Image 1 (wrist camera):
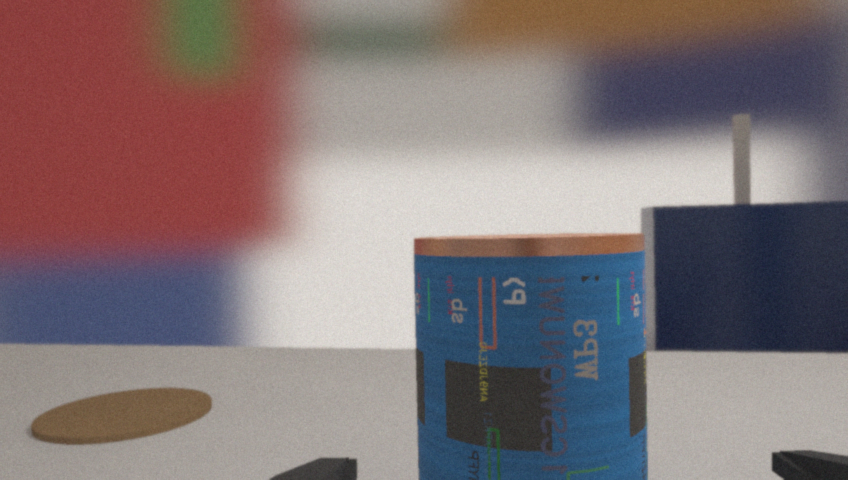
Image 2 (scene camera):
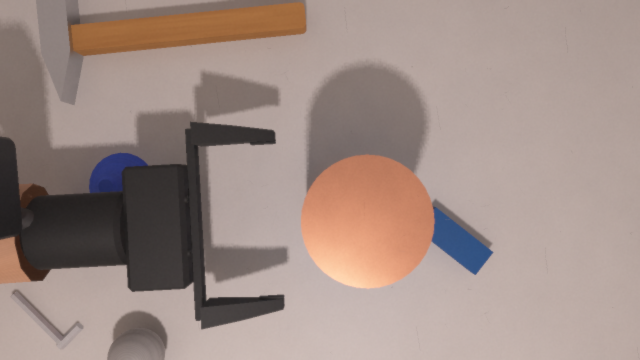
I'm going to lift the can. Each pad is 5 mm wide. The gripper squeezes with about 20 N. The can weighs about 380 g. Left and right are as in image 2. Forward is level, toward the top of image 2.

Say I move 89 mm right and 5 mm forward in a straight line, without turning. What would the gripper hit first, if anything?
The can
